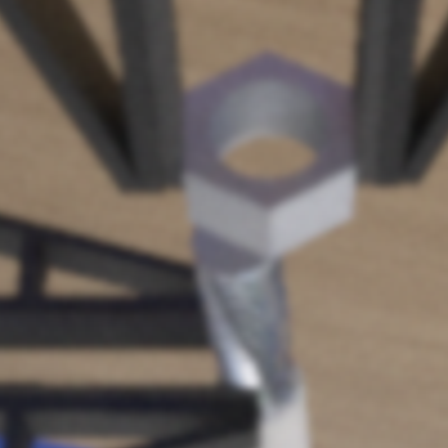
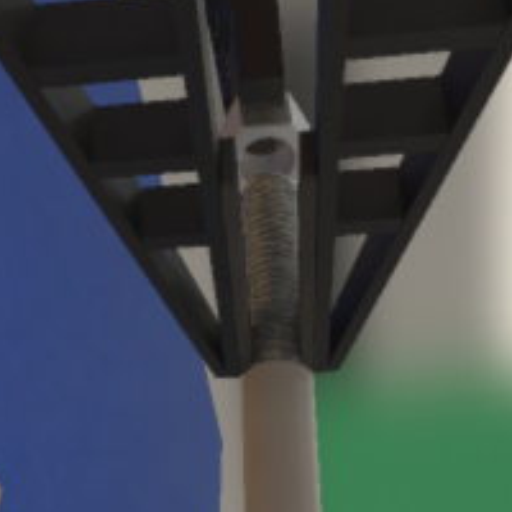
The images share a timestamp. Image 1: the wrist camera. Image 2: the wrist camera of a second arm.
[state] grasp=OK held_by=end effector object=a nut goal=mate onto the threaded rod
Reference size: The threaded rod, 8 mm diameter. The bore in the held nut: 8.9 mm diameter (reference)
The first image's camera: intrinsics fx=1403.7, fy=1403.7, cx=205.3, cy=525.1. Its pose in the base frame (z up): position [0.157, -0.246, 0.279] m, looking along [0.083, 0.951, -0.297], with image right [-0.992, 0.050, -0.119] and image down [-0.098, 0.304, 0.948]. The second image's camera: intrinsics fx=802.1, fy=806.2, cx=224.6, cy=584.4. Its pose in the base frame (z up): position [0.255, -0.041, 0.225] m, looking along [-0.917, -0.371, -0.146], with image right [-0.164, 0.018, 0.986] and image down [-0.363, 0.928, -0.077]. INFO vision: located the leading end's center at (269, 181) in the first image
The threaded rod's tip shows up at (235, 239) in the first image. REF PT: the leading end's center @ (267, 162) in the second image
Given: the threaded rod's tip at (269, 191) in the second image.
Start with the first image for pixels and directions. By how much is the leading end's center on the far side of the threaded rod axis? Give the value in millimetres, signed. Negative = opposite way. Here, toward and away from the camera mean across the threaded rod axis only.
-0.4
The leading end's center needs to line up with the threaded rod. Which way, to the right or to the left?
left
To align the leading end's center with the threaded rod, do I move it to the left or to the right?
left
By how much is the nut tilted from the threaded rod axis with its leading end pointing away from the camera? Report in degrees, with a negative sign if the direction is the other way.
-4
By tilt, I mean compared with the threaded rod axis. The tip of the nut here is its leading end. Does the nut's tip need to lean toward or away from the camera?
It needs to lean away from the camera.
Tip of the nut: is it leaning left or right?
Left.
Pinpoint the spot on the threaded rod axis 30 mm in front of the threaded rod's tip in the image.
(199, 16)
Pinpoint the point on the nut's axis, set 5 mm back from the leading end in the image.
(268, 143)
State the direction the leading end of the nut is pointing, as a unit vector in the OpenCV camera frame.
[0.05, 0.36, 0.93]
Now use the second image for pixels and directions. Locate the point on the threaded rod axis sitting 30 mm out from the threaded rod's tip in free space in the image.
(262, 41)
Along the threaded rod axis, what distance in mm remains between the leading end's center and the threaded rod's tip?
9.0 mm
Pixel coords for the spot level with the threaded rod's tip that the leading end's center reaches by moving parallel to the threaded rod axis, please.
(269, 209)
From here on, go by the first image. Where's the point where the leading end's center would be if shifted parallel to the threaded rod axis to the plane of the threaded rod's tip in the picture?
(275, 237)
